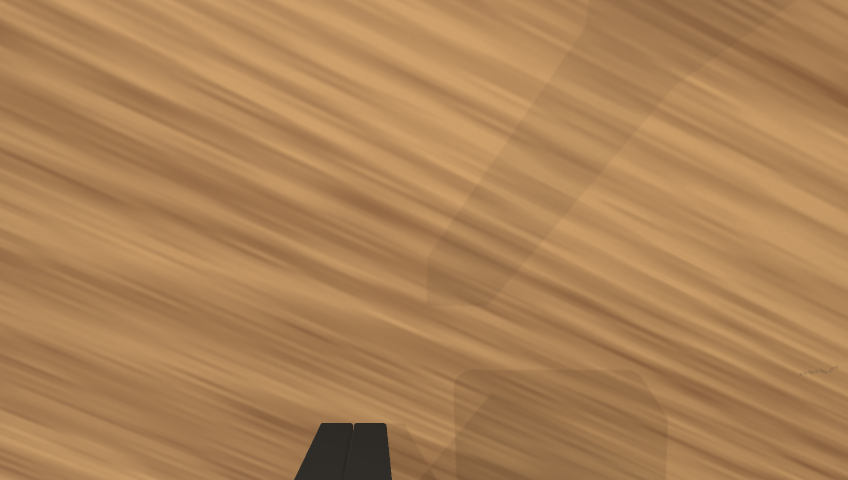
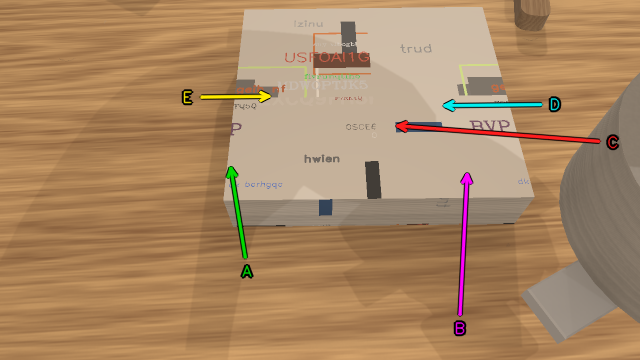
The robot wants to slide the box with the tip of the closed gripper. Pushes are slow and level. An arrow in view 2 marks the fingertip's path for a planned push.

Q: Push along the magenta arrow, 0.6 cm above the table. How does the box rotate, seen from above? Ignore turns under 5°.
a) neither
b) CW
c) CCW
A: c
